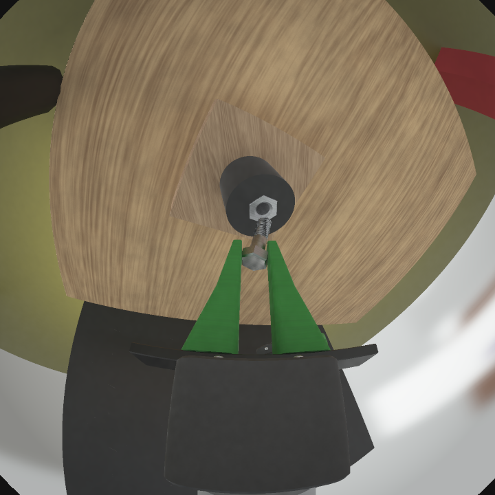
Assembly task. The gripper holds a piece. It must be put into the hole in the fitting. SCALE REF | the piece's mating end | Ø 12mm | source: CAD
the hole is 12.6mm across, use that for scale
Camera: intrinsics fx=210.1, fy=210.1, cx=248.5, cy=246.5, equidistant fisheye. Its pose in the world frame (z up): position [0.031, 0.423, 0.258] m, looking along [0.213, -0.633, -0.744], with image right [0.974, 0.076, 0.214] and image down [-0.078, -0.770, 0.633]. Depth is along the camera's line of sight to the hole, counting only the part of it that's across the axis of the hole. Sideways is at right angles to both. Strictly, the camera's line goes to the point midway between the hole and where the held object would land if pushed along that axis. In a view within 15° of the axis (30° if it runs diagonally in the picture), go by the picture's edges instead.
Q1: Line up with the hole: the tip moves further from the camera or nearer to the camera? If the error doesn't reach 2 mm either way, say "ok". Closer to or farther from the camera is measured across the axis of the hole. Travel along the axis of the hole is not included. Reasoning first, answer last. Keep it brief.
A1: Tip at [264, 221], hole at [263, 210]
Gap along the axis ≈ 8.8 mm
Pushed straight in, it lands at [262, 216]
Its miss has a component of 4.7 px further from the camera
Scale that way ≈ 0.92 px/mm
Offset = 4.7 / 0.92 = 5.1 mm
Answer: Nearer
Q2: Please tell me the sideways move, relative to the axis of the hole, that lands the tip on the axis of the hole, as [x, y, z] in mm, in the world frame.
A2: [0.7, 6.3, 0.0]
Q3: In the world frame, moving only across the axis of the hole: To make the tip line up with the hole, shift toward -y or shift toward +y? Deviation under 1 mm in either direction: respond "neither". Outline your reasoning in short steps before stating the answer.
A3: Move to the right ≈ 3.8 mm, along [0.87, 0.50, 0.00]
Move further from the camera ≈ -5.1 mm, along [0.50, -0.87, 0.00]
y: 3.8 × 0.5 + -5.1 × -0.87 = 6.3 mm
Answer: +y
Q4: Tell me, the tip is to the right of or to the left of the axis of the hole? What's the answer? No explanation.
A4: Left
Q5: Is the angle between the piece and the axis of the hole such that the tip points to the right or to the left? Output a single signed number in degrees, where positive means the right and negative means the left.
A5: 27
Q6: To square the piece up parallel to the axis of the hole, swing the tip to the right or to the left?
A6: Left
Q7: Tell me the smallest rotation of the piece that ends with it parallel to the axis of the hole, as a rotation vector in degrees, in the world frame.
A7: [-11, 25, 0]
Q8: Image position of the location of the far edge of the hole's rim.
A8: [266, 215]
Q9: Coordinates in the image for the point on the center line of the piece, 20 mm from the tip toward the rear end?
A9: [260, 237]
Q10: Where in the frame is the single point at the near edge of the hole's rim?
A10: [260, 204]
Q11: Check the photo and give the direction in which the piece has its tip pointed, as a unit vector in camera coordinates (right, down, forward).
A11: [0.23, -0.74, 0.64]
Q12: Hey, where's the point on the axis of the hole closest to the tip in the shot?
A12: [266, 215]
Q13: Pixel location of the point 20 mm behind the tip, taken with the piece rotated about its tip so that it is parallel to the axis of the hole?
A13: [271, 235]
